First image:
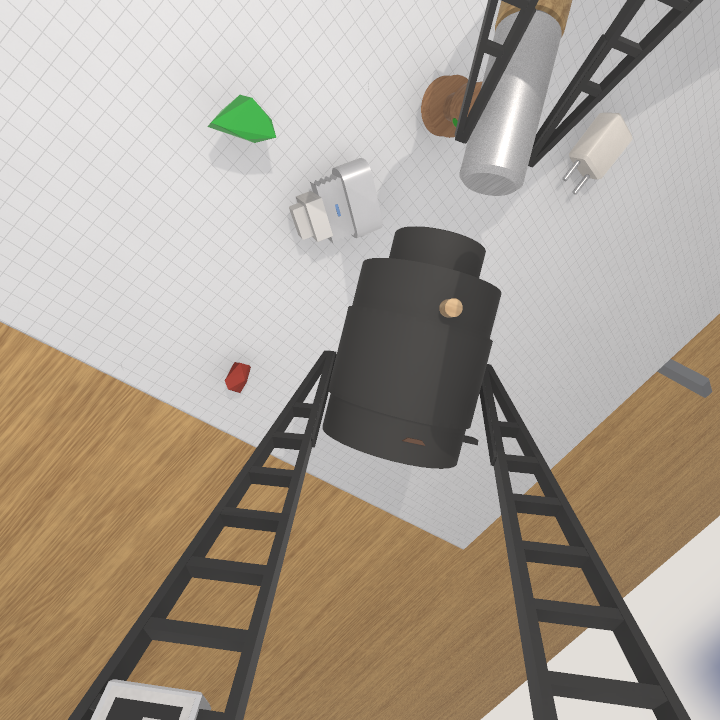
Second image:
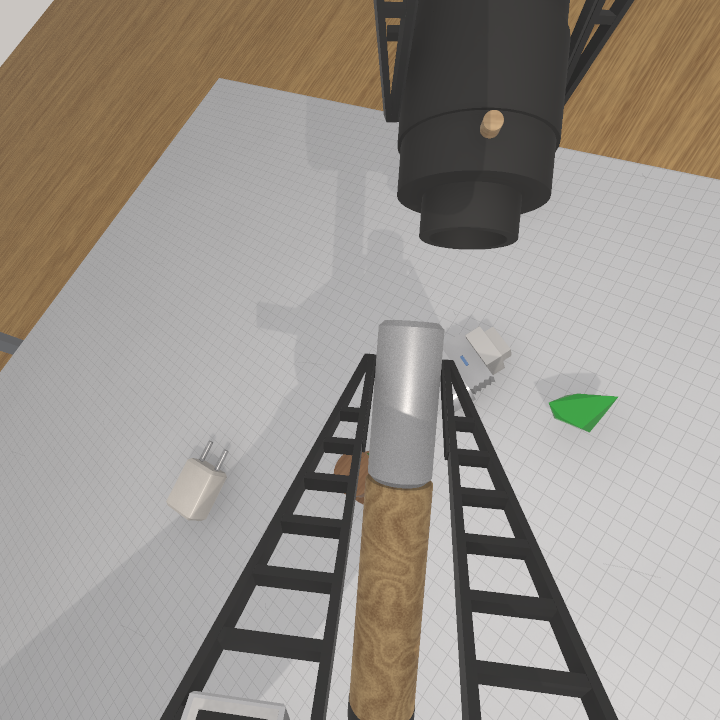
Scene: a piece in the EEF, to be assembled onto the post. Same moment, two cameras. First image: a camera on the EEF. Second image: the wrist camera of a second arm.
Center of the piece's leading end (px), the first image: (439, 242)
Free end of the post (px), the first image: (489, 185)
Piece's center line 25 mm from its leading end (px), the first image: (421, 314)
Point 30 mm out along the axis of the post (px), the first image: (468, 266)
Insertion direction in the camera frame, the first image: [0.24, -0.97, -0.04]
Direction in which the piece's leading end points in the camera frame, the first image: [0.24, -0.97, -0.04]
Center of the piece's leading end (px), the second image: (467, 239)
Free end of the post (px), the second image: (411, 322)
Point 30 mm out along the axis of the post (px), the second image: (418, 234)
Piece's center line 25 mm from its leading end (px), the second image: (474, 160)
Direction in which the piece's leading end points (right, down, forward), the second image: [-0.07, 1.00, 0.06]
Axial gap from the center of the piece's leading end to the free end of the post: 27.2 mm
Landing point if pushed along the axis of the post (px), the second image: (459, 324)
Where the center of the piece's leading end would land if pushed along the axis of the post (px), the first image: (459, 162)
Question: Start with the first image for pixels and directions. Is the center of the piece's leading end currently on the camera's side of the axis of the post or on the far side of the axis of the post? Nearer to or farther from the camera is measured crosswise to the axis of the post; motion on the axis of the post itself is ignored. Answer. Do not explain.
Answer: Camera's side
